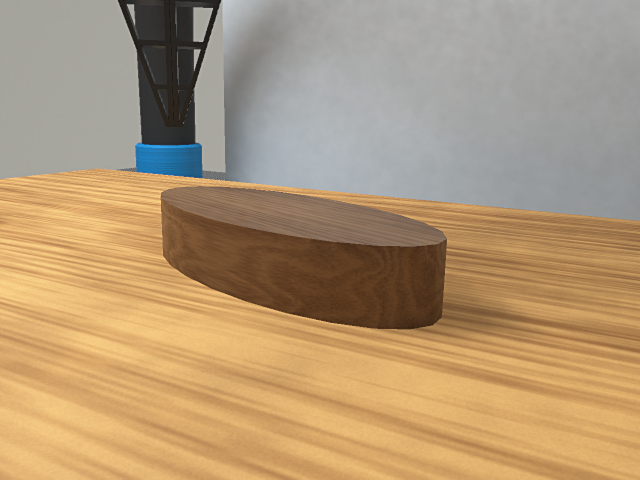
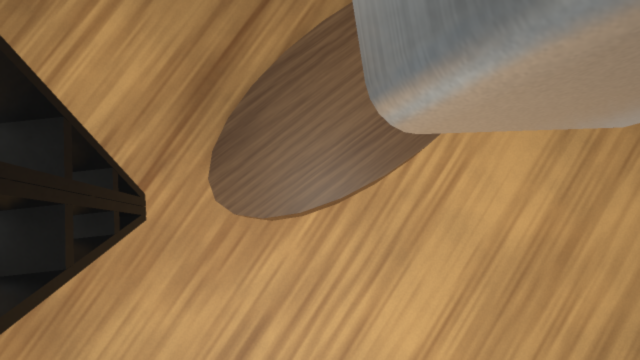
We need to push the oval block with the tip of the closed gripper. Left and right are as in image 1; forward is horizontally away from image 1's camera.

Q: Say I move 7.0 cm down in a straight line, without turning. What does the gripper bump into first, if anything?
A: The table
